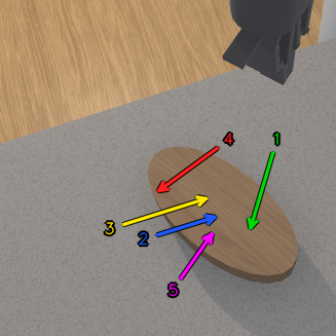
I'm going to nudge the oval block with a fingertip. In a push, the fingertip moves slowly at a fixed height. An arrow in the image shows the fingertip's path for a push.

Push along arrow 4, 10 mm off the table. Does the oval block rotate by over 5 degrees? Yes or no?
Yes
